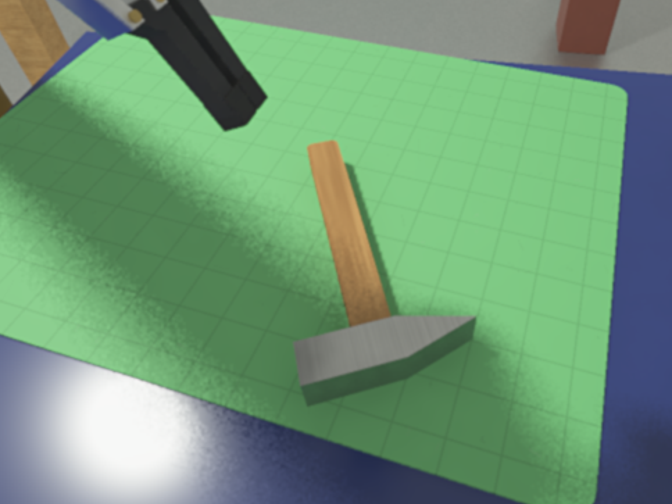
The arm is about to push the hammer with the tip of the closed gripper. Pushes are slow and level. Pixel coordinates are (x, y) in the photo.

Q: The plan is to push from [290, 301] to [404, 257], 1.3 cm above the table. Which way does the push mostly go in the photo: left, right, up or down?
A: right

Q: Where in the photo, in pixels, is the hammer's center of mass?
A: [369, 340]

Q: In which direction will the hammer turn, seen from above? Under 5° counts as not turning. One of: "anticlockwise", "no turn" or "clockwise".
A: clockwise
